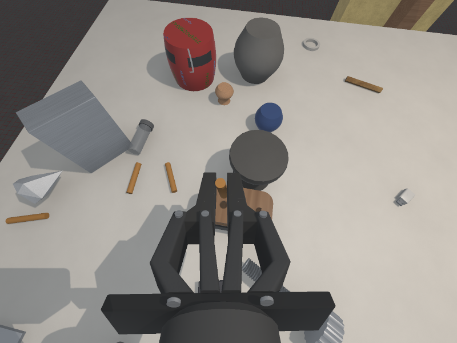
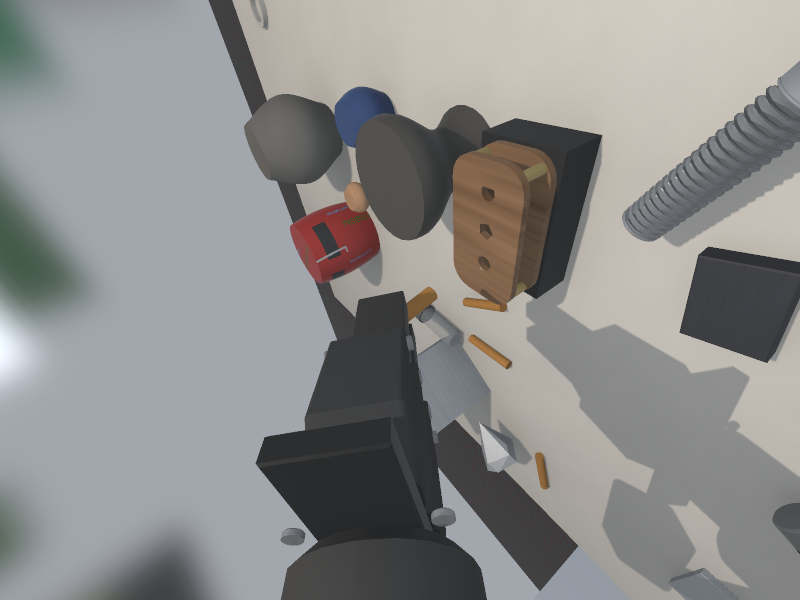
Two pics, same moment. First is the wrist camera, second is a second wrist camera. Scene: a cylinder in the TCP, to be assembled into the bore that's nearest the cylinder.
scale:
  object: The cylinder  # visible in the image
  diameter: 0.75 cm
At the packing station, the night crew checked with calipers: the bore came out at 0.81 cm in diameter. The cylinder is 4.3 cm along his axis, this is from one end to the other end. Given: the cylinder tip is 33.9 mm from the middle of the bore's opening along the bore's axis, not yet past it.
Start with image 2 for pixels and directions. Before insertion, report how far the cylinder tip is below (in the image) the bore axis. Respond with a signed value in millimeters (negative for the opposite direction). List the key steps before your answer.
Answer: Leading end at (431, 293), bore at (483, 264)
Gap along the axis ≈ 33.9 mm
Pushed straight in, it lands at (482, 263)
Its miss has a component of 1.0 px up in the image
Scale that way ≈ 1.93 px/mm
Offset = 1.0 / 1.93 = 0.5 mm
=> -0.5
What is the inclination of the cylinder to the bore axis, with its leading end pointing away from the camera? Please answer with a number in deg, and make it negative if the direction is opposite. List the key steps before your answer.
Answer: Leading end at (431, 293)
10 mm back along its center line: (417, 304)
If it were straight, that would be at (415, 302)
The difference has a component of 0.3 px closer to the camera
At about 0.85 px/mm, that's 0.3 / 0.85 = 0.4 mm
Its back end leans asin(0.4 / 10) = 2° that way, so its leading end points farther from the camera
=> 2
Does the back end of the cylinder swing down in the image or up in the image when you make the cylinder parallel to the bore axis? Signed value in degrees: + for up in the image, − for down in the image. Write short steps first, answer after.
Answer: Leading end at (431, 293)
10 mm back along its center line: (417, 304)
If it were straight, that would be at (415, 302)
The difference has a component of 2.5 px down in the image
At about 2.12 px/mm, that's 2.5 / 2.12 = 1.2 mm
Its back end leans asin(1.2 / 10) = 7° that way, so its leading end points up in the image
=> 7
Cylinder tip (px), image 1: (223, 194)
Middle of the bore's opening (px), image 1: (223, 204)
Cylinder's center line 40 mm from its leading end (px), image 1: (220, 183)
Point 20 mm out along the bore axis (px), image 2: (454, 281)
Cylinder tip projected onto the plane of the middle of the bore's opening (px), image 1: (223, 203)
